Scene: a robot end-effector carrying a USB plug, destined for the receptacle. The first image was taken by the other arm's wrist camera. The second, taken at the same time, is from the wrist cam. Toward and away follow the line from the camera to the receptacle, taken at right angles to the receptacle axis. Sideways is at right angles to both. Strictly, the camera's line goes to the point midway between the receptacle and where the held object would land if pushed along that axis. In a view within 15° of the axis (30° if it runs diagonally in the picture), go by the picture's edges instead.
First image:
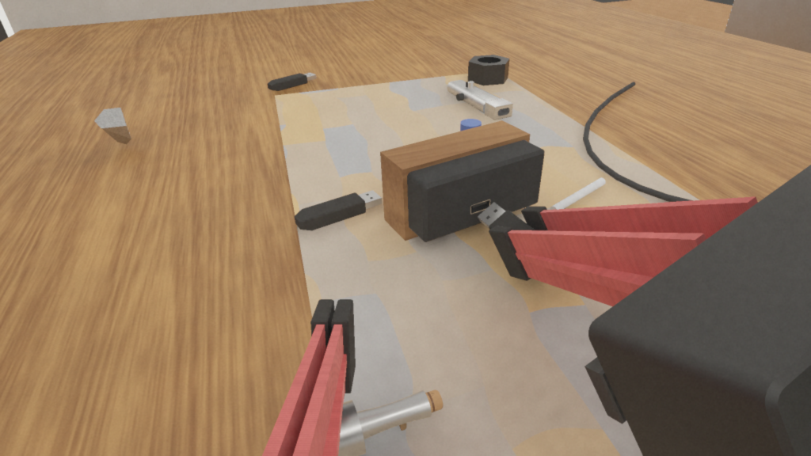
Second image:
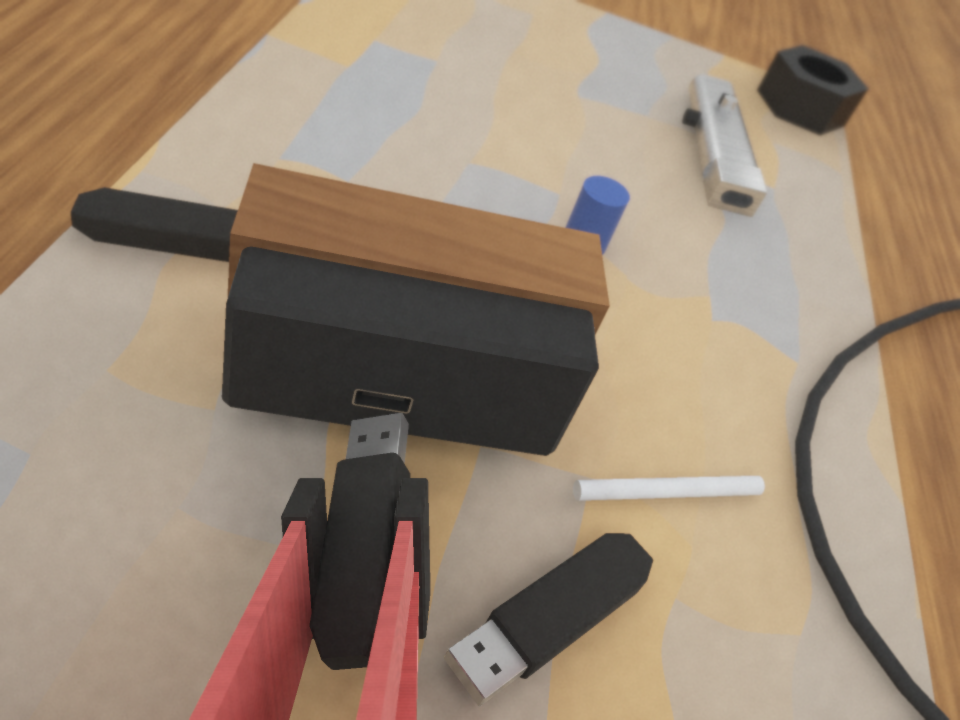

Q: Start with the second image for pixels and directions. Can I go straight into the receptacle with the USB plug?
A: No. Turn the USB plug 30° clockwise, as seen from its rear end. Then push it straight in.

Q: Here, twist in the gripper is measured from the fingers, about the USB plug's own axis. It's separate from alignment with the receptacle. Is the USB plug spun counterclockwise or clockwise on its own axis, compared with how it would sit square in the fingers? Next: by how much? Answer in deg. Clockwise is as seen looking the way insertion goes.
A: 16° counterclockwise
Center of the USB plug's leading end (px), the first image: (486, 211)
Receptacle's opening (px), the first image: (480, 206)
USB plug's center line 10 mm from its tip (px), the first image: (498, 220)
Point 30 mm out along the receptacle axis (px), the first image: (516, 232)
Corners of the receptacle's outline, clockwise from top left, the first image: (471, 206), (489, 199), (489, 207), (470, 213)
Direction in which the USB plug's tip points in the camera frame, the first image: [-0.47, -0.50, 0.73]
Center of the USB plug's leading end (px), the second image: (380, 421)
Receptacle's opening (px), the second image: (382, 401)
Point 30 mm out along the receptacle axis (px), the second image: (370, 515)
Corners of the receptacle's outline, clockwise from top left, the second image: (356, 389), (411, 398), (407, 412), (353, 403)
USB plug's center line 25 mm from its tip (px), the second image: (367, 521)
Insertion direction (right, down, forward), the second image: [0.00, -0.73, 0.68]
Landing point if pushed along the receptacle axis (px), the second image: (382, 401)
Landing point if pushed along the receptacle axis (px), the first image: (480, 206)
